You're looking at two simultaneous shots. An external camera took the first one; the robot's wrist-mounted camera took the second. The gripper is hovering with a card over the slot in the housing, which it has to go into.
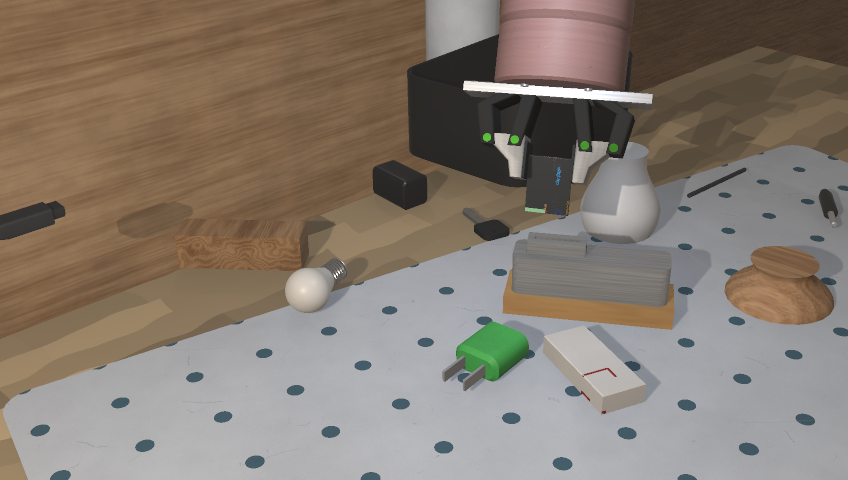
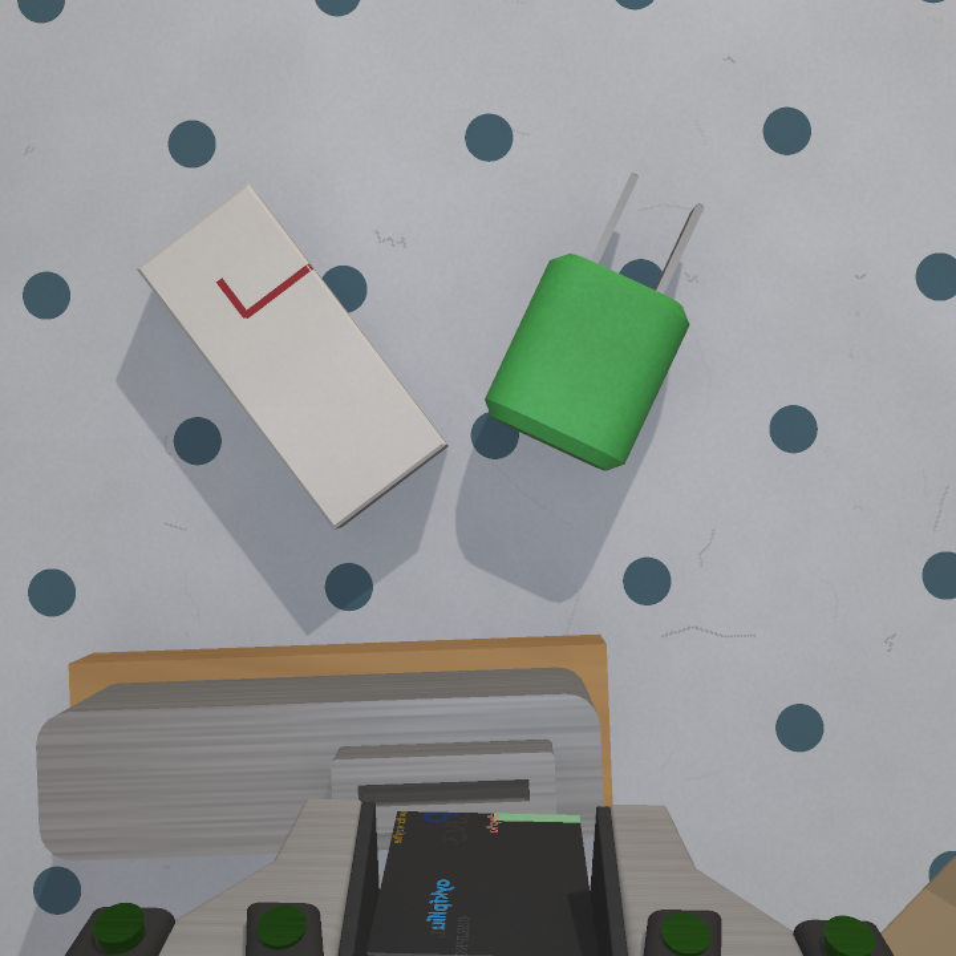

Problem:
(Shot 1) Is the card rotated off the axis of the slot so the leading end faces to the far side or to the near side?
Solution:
near side
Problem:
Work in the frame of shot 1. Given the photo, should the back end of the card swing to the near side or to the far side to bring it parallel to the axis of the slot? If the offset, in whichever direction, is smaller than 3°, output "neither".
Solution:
near side
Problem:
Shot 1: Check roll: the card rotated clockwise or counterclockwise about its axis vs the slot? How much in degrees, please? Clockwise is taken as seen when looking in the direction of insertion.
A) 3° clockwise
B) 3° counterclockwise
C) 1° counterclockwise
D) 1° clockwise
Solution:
A
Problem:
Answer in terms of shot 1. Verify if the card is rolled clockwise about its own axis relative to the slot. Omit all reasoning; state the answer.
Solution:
yes
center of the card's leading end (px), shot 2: x=488, y=819
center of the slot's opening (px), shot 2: x=443, y=793
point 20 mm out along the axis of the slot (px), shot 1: x=559, y=206
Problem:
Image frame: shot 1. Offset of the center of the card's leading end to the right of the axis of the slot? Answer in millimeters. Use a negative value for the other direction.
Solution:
-6.7
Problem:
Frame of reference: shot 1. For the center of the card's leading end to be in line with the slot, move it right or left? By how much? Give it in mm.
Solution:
right, 6.7 mm
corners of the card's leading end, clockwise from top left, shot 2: x=397, y=810, x=579, y=814, x=579, y=829, x=397, y=825
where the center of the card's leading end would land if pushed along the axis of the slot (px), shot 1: x=545, y=238
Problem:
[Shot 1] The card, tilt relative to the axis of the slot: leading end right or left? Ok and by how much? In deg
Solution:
left, 2°
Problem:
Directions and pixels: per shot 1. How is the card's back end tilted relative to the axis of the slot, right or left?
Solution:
right
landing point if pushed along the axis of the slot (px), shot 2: x=488, y=785
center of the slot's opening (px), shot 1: x=557, y=238
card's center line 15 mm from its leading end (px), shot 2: x=485, y=879
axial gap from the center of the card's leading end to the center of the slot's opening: 16.0 mm
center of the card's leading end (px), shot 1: x=546, y=213
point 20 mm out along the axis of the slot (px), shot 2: x=436, y=839
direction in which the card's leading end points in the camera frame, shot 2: [0.02, -0.15, 0.99]
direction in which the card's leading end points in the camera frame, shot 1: [-0.03, 0.94, 0.33]
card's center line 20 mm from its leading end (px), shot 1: x=549, y=178
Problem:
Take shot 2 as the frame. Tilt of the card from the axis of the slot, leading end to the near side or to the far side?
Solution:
near side
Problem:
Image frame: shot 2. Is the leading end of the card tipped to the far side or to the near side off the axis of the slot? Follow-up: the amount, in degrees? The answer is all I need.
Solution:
near side, 9°
